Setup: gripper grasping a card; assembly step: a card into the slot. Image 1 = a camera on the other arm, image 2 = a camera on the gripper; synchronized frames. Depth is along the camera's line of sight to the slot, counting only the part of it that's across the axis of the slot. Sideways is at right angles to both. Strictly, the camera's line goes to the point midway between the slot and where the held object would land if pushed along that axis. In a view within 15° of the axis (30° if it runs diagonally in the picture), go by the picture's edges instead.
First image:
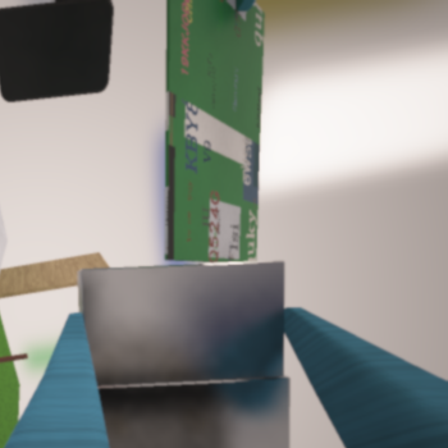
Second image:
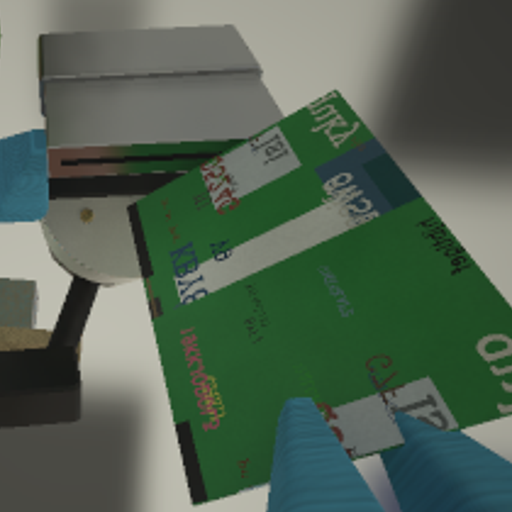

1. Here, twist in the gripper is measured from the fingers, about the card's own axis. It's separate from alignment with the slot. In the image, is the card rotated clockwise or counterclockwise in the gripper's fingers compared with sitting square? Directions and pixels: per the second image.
counterclockwise

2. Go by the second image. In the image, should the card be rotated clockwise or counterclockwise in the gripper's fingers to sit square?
clockwise

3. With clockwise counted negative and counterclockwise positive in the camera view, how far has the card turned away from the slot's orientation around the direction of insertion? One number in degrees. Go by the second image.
+31°

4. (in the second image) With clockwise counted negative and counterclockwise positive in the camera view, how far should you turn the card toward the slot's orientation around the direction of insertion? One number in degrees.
-31°

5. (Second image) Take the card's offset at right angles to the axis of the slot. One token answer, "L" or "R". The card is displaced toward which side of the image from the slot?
R

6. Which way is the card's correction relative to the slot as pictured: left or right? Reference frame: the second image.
Left

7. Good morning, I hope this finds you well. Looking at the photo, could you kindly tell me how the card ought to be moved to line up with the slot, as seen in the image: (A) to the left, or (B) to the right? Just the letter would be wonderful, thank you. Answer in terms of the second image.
A
